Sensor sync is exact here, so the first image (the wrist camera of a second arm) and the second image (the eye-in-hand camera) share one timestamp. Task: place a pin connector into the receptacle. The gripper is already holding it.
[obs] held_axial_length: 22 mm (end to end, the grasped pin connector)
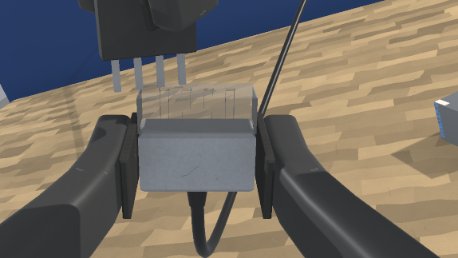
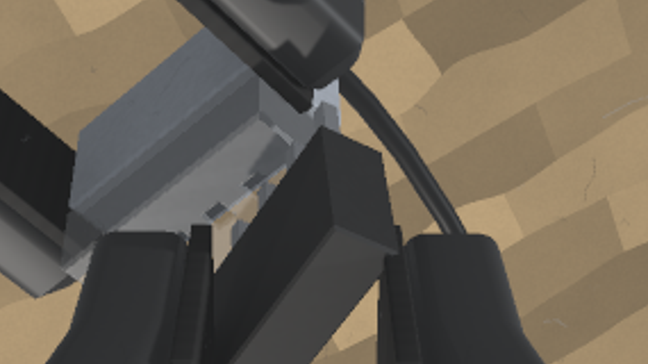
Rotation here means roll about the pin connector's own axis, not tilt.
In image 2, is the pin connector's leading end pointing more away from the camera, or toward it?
Away
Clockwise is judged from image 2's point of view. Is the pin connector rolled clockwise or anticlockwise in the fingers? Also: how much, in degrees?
31 deg clockwise
